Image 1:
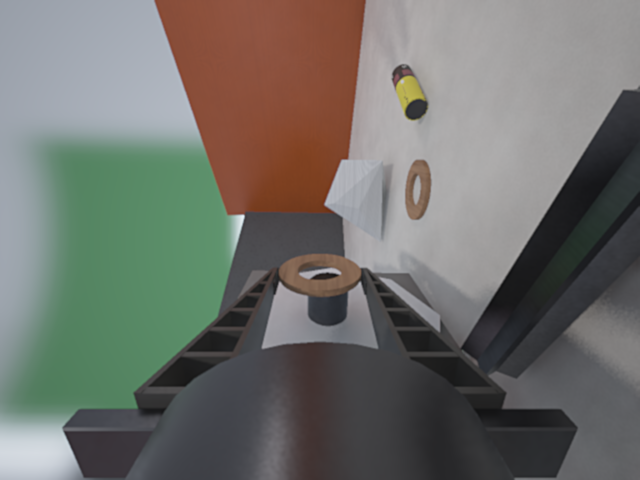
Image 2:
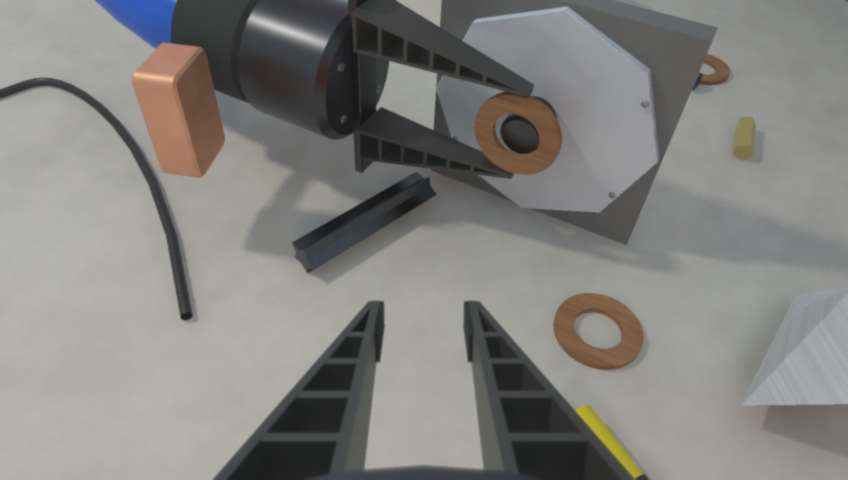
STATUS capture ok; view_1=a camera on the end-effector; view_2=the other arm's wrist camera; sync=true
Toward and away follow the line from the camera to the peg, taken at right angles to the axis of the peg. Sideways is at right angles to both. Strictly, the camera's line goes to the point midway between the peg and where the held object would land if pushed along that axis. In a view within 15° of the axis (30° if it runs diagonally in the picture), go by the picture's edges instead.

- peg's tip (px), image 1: [328, 280]
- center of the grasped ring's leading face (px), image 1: [320, 275]
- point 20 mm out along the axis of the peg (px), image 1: [329, 249]
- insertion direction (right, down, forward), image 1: [-0.02, 0.94, 0.33]
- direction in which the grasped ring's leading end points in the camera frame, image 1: [0.00, 0.94, 0.34]
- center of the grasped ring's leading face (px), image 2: [518, 132]
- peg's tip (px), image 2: [519, 137]
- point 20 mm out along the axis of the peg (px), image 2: [505, 157]
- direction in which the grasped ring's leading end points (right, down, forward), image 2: [0.48, -0.62, 0.63]
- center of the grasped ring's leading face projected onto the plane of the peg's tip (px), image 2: [520, 129]
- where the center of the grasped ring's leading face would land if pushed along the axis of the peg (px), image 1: [319, 280]
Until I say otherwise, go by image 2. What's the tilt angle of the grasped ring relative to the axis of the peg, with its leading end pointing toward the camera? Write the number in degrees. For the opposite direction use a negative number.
-1
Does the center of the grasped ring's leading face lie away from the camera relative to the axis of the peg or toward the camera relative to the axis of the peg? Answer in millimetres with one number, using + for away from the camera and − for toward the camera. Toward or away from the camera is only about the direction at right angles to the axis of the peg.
-4.8
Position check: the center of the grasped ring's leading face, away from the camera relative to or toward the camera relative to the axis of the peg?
toward
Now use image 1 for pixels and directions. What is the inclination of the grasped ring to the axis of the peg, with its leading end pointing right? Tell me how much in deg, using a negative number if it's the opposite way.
1
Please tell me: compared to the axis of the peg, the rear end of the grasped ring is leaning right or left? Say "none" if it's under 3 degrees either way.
none
